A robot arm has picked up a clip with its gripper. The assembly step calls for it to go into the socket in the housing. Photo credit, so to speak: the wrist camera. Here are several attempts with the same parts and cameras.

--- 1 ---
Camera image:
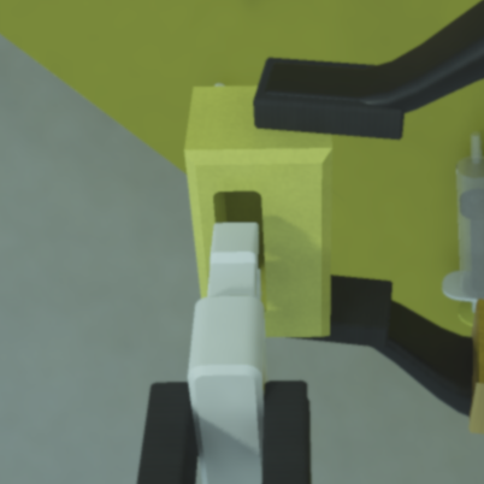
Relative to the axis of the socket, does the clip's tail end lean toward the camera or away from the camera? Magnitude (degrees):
0°
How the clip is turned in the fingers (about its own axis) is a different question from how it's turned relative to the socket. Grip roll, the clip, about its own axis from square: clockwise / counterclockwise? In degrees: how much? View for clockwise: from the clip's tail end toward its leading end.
0°
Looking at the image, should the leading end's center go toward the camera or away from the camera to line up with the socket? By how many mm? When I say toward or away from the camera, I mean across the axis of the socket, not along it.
0.0 mm
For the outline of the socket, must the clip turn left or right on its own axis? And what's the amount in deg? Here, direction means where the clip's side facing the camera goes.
0°
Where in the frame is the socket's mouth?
(241, 256)

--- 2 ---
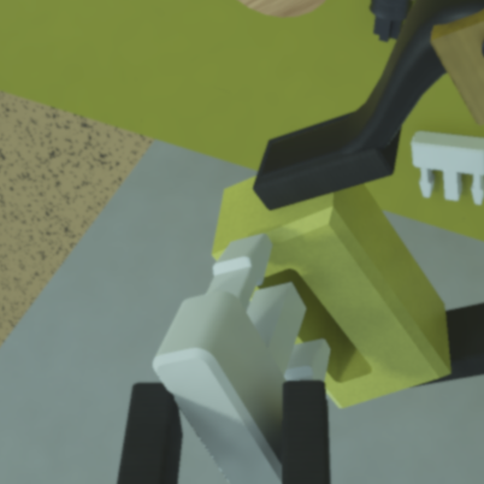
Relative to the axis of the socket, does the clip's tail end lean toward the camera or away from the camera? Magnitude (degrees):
5° toward
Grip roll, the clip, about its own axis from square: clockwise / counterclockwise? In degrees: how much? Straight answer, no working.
25° counterclockwise
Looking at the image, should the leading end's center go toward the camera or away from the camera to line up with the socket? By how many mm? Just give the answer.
10.2 mm away
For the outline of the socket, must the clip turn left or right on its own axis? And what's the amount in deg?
4° left
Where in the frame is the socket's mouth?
(316, 328)

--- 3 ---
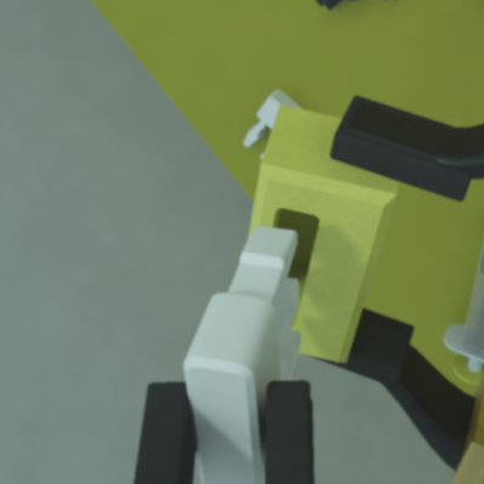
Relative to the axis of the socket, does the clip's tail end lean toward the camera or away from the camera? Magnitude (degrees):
0°
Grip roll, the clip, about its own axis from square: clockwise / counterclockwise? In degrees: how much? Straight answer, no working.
1° counterclockwise
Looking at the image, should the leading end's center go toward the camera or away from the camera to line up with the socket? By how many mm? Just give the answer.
8.2 mm away
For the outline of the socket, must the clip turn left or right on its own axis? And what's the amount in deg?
11° right
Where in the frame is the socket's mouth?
(286, 270)

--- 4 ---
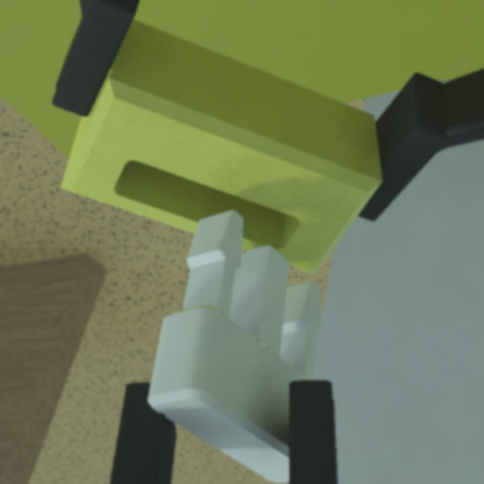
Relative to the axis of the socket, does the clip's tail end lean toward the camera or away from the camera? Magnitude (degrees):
13° away
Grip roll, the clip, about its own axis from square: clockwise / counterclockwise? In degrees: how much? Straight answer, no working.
31° counterclockwise
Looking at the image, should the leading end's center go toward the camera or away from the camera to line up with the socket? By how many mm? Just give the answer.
8.5 mm toward
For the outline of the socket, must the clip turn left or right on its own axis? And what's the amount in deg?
32° left
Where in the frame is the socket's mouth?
(208, 206)

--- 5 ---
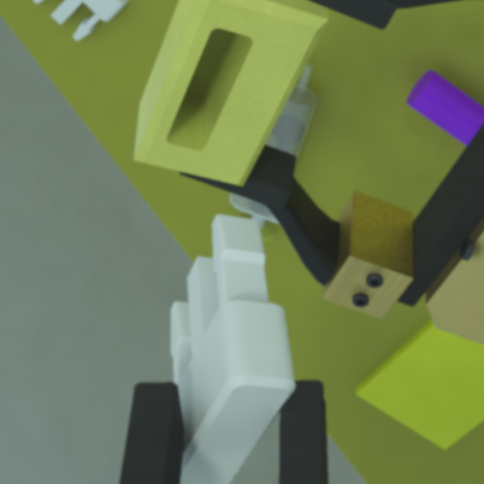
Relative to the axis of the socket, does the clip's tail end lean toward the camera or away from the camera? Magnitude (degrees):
2° away
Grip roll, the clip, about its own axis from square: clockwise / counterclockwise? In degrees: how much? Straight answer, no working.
22° clockwise
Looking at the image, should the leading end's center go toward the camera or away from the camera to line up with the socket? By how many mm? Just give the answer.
7.8 mm toward
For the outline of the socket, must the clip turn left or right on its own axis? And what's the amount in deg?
1° right
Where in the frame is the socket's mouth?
(207, 92)

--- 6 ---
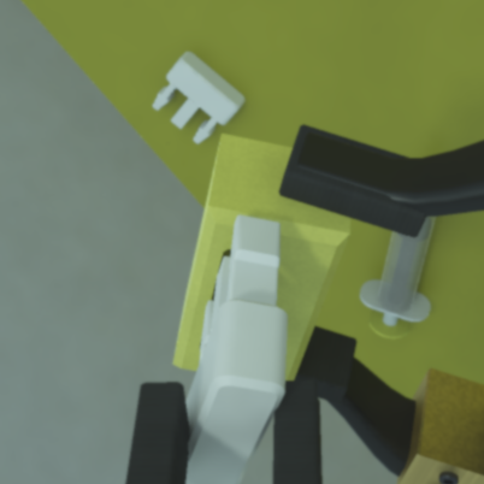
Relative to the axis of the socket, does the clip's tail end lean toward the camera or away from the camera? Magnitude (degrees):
2° away
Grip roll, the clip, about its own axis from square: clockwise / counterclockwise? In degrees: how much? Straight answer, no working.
16° clockwise
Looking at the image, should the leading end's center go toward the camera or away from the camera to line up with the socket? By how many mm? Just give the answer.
12.9 mm away
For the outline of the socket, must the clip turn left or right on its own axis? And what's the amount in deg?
3° left
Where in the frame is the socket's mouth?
(232, 306)

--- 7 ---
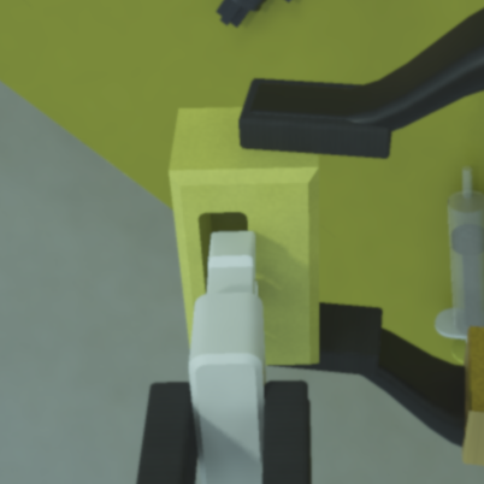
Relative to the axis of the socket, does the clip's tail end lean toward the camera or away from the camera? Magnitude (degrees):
3° toward
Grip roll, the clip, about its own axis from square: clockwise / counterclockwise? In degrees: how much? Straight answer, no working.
0°
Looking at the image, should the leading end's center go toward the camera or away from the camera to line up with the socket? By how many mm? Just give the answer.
1.8 mm toward
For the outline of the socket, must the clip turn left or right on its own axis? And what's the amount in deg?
0°
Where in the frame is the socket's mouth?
(227, 280)

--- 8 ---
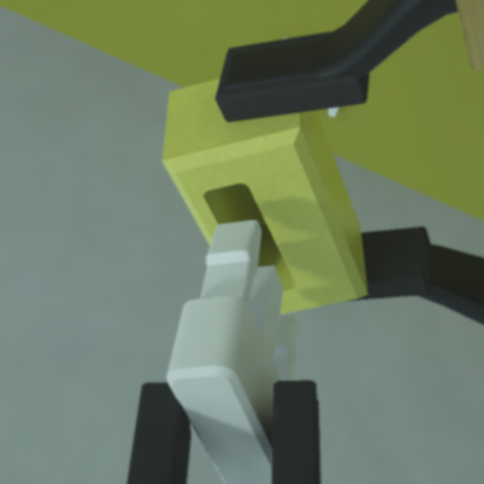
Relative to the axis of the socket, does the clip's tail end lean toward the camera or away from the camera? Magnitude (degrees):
3° toward
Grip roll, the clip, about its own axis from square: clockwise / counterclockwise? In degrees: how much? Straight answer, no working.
14° counterclockwise
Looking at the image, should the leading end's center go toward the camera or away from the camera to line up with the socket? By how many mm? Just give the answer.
2.4 mm away
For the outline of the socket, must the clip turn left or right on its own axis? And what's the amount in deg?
2° left
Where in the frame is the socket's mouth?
(252, 243)
